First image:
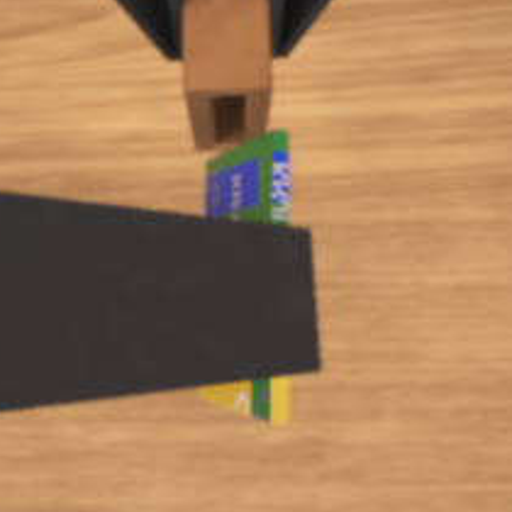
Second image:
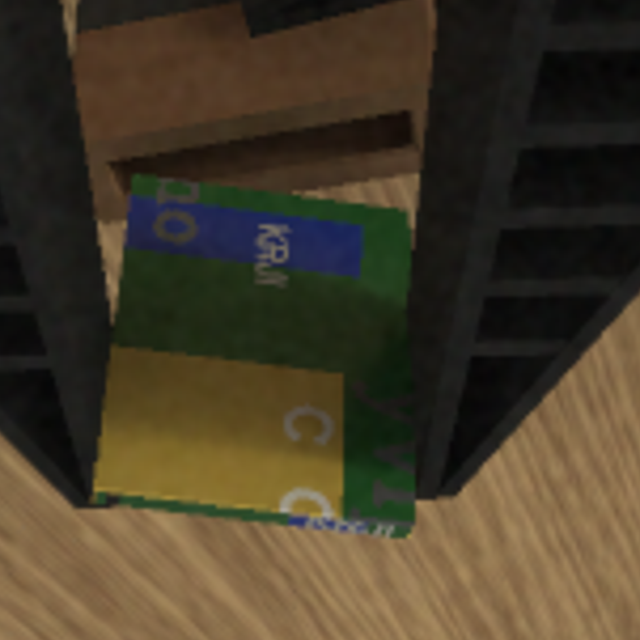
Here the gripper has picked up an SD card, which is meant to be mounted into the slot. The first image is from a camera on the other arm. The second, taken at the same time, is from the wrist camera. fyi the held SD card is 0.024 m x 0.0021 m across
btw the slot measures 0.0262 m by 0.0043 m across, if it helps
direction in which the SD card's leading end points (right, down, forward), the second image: [0.06, -0.84, 0.54]
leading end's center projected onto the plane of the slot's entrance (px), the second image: (270, 170)
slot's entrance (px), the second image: (259, 157)
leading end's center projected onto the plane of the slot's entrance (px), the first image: (242, 122)
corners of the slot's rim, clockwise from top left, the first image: (210, 96), (246, 96), (244, 145), (215, 146)
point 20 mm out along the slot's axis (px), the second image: (261, 346)
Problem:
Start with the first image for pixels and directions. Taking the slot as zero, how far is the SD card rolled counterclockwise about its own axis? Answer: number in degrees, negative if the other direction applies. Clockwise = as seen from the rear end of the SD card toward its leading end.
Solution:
-21
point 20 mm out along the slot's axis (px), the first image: (233, 278)
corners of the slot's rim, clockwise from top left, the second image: (107, 165), (407, 113), (414, 149), (122, 197)
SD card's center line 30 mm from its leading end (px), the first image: (238, 391)
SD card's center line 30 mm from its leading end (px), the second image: (254, 492)
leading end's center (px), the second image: (270, 198)
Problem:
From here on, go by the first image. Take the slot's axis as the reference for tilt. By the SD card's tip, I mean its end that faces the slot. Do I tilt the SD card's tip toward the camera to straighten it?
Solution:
No.
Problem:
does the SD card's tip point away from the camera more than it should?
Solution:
no
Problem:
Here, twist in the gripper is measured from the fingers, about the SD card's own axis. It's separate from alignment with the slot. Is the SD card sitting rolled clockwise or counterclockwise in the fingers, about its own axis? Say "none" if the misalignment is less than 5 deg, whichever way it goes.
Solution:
clockwise
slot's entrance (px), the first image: (229, 124)
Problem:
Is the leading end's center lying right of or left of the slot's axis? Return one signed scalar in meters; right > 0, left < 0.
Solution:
0.002
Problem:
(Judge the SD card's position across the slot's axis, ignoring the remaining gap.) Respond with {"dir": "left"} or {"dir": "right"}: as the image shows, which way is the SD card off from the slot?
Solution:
{"dir": "right"}
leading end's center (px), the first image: (243, 146)
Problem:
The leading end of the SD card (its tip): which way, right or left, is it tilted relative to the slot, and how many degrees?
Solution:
Right, 3°
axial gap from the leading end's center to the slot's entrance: 0.003 m
